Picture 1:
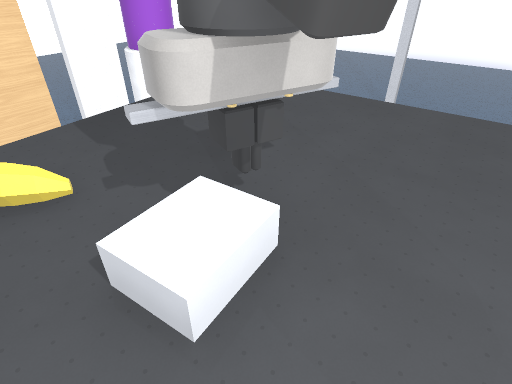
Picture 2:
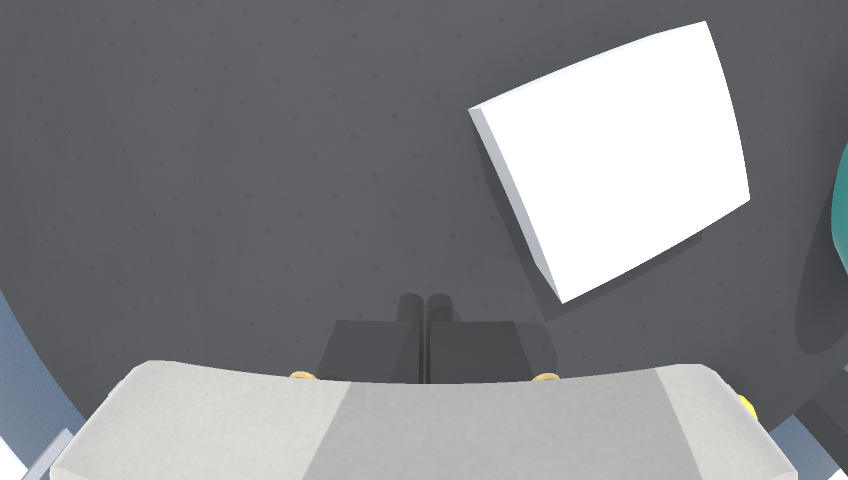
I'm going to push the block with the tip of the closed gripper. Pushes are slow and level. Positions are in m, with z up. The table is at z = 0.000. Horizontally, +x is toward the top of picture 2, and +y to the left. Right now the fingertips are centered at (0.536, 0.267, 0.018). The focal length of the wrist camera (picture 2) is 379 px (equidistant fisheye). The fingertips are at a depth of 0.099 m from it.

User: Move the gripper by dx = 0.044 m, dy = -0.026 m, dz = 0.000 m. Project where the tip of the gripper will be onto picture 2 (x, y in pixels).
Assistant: (536, 154)

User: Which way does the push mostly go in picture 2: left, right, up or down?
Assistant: up

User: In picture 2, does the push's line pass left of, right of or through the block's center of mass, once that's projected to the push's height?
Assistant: Left of it

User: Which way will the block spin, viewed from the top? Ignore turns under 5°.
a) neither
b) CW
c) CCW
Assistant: b
